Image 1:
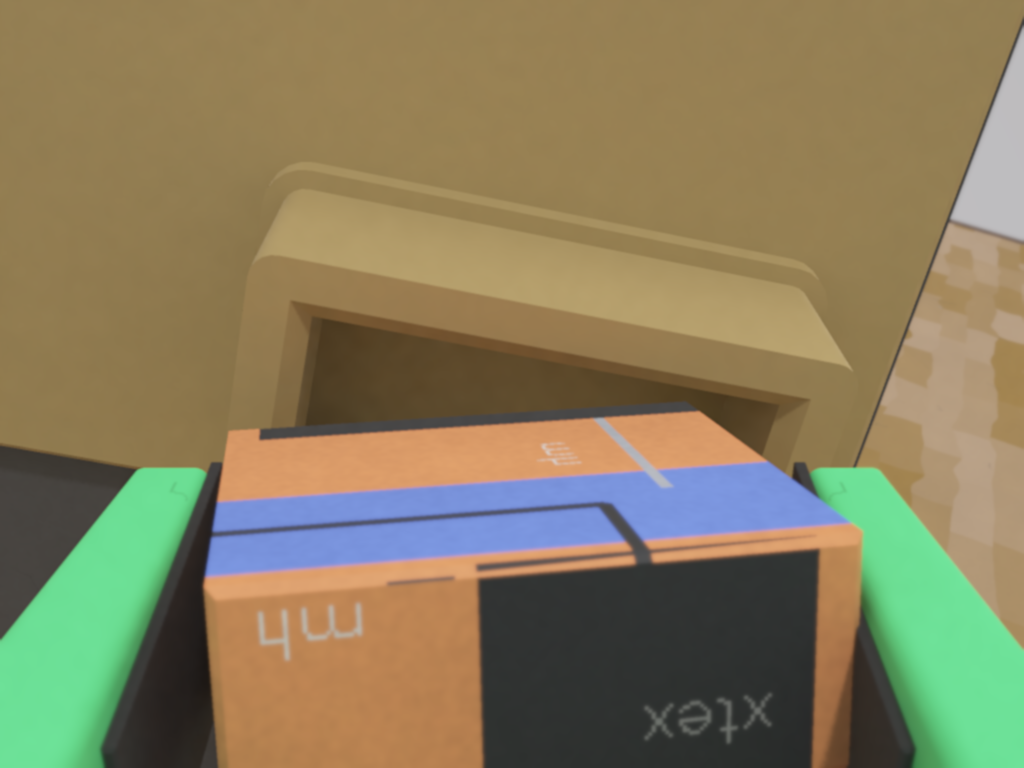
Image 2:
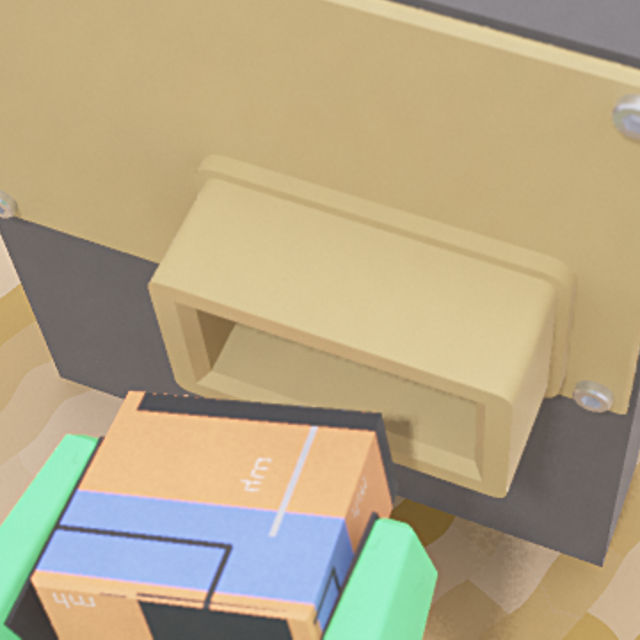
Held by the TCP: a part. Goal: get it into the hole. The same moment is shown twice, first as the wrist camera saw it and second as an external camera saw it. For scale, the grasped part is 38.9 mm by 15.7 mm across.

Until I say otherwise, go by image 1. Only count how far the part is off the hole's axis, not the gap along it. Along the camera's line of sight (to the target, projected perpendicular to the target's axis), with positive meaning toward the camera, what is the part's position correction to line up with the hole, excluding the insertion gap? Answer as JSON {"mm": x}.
{"mm": -3.0}
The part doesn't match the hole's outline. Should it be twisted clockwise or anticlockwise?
clockwise
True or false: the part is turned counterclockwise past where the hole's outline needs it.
True
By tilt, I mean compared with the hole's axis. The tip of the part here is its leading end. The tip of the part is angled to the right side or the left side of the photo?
It is angled to the left side.
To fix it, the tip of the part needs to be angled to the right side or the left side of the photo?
It needs to be angled to the right side.
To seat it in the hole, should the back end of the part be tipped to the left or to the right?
left
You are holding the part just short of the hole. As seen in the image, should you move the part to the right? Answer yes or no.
Yes
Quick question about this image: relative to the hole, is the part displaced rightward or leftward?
It's displaced leftward.
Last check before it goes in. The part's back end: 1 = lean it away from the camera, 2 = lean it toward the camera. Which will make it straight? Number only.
1
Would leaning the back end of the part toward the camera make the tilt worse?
Yes
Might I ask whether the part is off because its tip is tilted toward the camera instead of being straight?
No
